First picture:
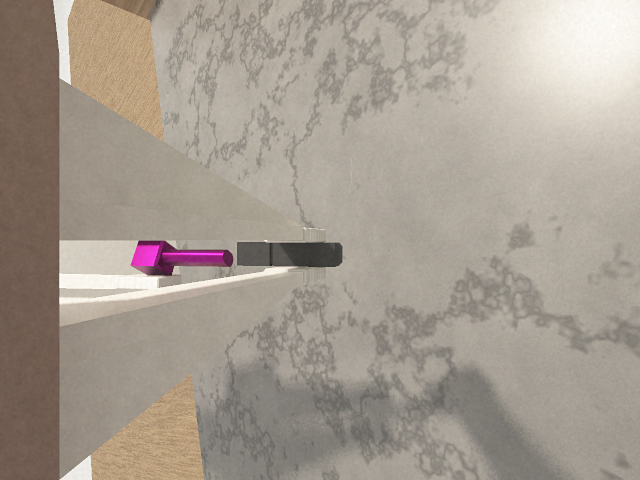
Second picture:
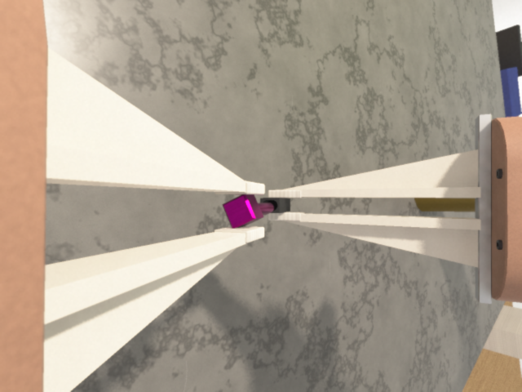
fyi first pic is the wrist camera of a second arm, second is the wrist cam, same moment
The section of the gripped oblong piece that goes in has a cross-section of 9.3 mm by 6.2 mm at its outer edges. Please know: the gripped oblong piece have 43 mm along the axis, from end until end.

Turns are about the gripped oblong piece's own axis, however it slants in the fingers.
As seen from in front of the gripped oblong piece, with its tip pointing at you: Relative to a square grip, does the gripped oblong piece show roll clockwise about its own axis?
yes
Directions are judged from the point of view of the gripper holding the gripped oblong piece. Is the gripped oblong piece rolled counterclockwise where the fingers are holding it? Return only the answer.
yes
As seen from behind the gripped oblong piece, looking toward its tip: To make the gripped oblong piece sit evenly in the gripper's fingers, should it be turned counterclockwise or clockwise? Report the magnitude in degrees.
clockwise, 25°
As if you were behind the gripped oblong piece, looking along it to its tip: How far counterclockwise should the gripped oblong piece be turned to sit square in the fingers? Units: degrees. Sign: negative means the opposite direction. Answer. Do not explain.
-25
